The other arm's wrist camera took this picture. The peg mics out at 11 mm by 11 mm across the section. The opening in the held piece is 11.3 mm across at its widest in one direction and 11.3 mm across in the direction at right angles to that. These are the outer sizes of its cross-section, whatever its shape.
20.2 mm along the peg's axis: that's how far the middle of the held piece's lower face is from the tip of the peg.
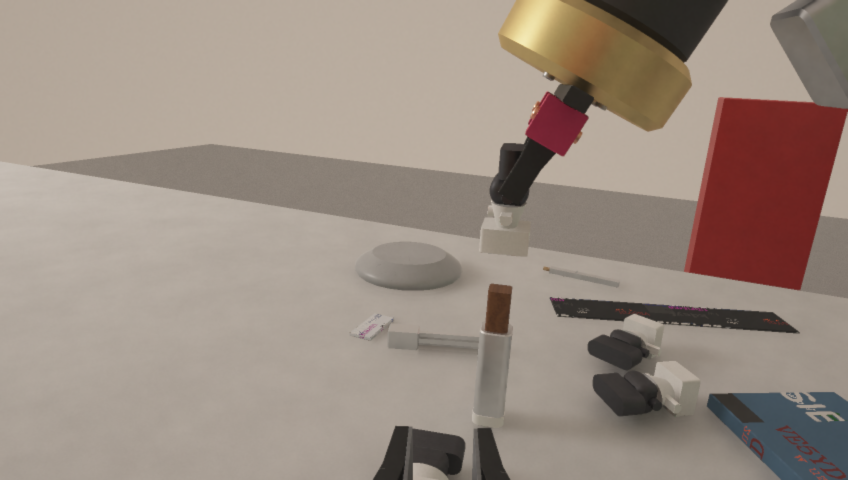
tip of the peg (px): [500, 288]
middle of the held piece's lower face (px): [504, 248]
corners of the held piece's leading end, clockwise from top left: [483, 239], [528, 243], [527, 257], [478, 252]
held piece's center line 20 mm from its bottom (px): [508, 206]
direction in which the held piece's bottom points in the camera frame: [-0.05, 0.96, 0.29]
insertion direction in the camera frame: [-0.05, 0.96, 0.29]
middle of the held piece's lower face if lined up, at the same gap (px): [504, 248]
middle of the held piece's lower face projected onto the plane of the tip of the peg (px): [500, 288]
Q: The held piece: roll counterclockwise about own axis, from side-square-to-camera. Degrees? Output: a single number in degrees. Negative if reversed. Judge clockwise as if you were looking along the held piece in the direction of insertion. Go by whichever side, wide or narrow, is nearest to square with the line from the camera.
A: -2
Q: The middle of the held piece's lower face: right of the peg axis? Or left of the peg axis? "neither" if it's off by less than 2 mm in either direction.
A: neither
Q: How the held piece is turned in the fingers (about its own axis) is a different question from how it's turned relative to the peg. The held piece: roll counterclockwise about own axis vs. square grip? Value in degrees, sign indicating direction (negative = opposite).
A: 0
